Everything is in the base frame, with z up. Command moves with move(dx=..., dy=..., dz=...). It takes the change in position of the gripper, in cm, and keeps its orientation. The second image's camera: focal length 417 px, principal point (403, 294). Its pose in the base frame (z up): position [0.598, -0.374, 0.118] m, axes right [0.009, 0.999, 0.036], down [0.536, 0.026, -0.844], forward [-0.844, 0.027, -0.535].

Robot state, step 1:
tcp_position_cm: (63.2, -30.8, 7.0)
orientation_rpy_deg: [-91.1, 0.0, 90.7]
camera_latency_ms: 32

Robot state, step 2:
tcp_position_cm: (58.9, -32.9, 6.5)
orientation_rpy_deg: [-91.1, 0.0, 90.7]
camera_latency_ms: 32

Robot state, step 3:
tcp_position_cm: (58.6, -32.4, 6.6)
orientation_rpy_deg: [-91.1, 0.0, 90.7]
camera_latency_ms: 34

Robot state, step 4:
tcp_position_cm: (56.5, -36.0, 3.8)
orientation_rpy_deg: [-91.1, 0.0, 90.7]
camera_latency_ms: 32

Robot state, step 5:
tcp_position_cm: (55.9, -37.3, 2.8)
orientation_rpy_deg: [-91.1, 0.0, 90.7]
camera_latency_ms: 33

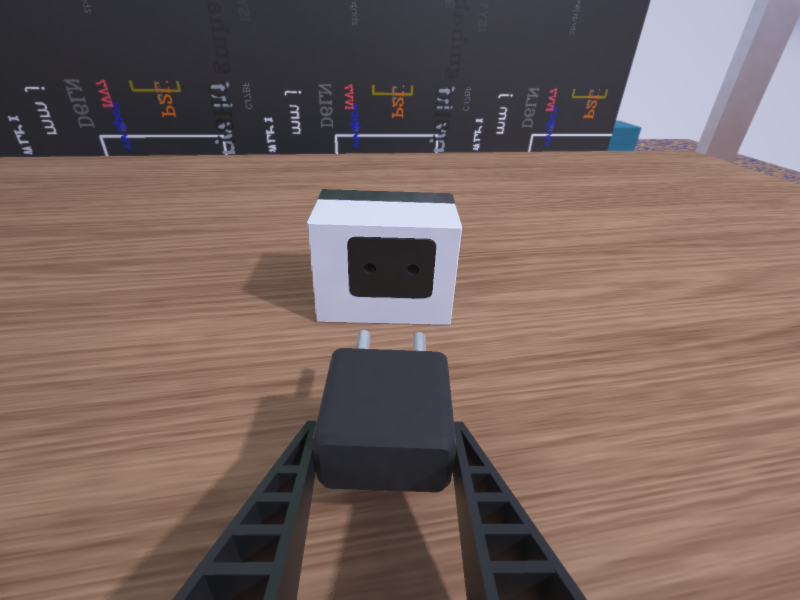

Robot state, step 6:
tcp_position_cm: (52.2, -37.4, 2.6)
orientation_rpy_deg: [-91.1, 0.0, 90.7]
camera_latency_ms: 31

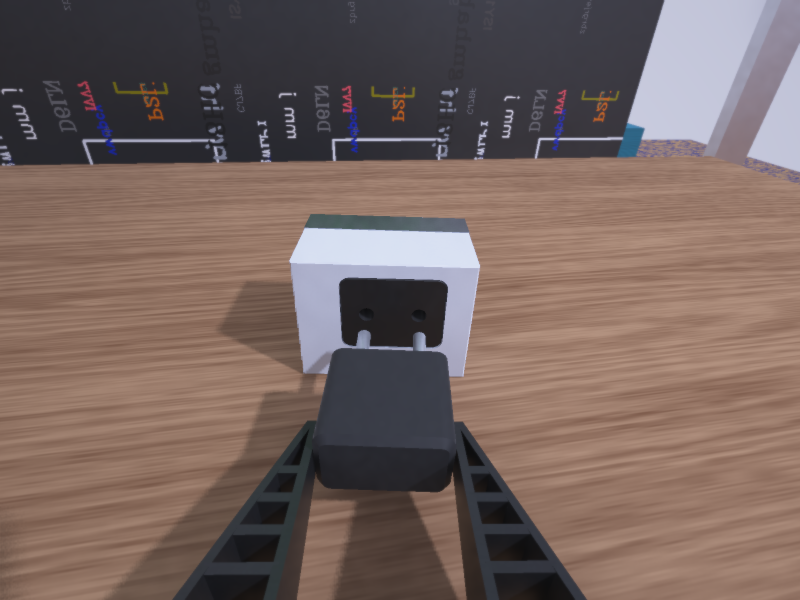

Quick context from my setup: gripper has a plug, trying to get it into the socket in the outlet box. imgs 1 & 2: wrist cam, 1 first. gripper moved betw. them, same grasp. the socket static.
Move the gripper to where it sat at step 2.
move(dx=6.7, dy=4.5, dz=3.9)

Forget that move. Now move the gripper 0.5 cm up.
move(dx=0.0, dy=0.0, dz=0.5)
